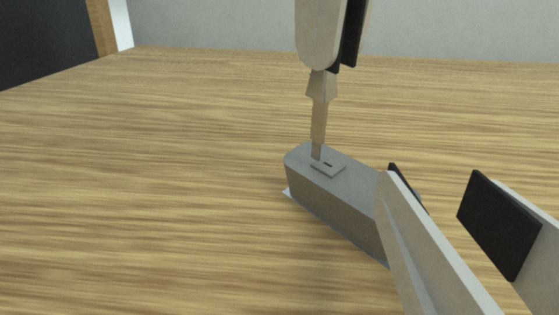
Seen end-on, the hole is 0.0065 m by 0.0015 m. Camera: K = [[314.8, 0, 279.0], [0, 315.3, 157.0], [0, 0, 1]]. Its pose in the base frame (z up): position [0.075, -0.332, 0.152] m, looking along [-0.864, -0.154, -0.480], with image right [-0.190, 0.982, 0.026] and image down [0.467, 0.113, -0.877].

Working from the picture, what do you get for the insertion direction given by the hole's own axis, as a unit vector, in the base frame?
[-0.19, 0.16, -0.97]
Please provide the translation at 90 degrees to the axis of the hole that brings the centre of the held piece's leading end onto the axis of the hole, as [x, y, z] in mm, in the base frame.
[2.3, 7.2, 0.7]
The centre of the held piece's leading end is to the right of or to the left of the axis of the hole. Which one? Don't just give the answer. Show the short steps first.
Tip at [315, 158], hole at [327, 164]
Gap along the axis ≈ 2.5 mm
Pushed straight in, it lands at [315, 162]
Its miss has a component of 11.6 px left
Scale that way ≈ 1.7 px/mm
Offset = 11.6 / 1.7 = 6.8 mm
=> Left
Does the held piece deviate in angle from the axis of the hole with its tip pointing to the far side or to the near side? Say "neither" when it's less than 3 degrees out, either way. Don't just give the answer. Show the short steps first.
Tip at [315, 158]
50 mm back along its center line: [322, 79]
If it were straight, that would be at [305, 80]
The difference has a component of 0.3 px to the far side
At about 0.86 px/mm, that's 0.3 / 0.86 = 0.3 mm
Its rear end leans asin(0.3 / 50) = 0° that way
=> neither
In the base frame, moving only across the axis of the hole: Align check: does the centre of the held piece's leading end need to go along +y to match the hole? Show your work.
Move right ≈ 6.8 mm, along [-0.13, 0.97, 0.19]
Move to the far side ≈ -3.2 mm, along [-0.97, -0.16, 0.17]
y: 6.8 × 0.97 + -3.2 × -0.16 = 7.1 mm
=> Yes
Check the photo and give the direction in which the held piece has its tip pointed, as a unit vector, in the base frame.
[-0.16, -0.01, -0.99]
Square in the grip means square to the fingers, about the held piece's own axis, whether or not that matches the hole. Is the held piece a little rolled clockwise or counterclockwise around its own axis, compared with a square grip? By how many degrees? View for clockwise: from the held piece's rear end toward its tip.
Unclear from this view: probably between 28 degrees clockwise and 7 degrees counterclockwise. A closer look or another angle would help.
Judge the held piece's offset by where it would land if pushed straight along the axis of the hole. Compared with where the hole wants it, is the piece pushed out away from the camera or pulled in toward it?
Pushed out
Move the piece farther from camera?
No
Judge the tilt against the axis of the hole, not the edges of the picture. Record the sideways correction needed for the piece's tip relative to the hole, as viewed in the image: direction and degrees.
Right, 10°
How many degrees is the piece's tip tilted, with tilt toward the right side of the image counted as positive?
-10°
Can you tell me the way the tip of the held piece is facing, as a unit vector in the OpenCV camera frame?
[-0.01, 0.79, 0.61]
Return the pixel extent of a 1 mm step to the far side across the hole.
1.1
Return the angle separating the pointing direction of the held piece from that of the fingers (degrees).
0
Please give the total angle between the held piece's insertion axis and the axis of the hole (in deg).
10
